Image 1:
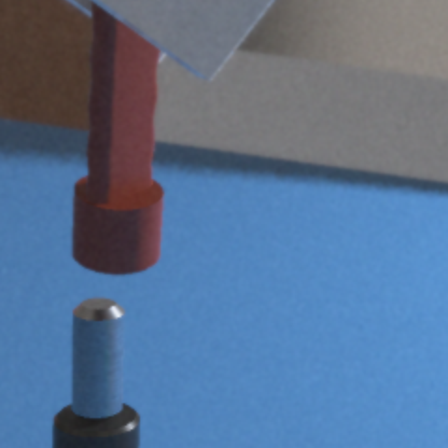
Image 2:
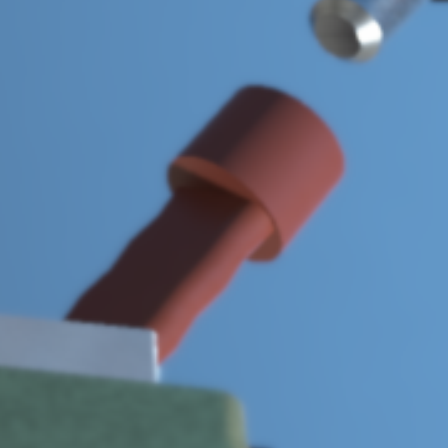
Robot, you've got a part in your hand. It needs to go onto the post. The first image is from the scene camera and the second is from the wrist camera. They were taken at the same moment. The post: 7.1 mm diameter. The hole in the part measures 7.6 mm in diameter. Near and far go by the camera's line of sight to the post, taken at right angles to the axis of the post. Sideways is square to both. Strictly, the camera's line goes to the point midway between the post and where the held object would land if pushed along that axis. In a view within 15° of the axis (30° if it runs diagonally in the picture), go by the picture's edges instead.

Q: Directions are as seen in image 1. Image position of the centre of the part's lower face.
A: (116, 255)
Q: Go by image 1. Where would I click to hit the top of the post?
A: (98, 303)
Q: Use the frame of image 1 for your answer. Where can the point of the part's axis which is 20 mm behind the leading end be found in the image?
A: (122, 122)
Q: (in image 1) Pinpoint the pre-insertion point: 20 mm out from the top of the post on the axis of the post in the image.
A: (101, 167)
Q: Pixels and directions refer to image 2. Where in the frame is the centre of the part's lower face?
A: (287, 134)
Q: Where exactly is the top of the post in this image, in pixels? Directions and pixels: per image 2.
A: (337, 36)
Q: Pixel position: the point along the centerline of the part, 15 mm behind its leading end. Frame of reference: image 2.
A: (187, 250)
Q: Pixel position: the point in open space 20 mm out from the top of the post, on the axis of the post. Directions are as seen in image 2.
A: (215, 156)
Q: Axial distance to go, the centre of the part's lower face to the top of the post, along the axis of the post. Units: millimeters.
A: 8.9 mm
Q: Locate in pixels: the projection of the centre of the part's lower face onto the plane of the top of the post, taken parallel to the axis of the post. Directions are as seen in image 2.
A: (337, 83)
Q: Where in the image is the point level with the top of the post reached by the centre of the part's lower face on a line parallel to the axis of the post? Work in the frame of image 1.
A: (114, 315)
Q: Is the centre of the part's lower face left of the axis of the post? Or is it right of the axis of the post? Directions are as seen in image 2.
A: right
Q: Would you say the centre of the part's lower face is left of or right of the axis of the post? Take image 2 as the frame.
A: right
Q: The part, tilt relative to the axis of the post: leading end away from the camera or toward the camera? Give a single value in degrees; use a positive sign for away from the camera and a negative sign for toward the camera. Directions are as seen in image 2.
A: -10
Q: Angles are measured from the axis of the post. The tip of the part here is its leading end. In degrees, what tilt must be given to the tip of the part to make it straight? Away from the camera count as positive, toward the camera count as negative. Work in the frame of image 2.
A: +10°
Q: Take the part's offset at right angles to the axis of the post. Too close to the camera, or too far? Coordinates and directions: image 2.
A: Too far.
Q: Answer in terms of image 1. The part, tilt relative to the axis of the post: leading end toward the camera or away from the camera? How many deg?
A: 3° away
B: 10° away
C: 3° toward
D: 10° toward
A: B
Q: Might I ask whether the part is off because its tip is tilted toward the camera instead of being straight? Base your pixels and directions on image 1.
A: No
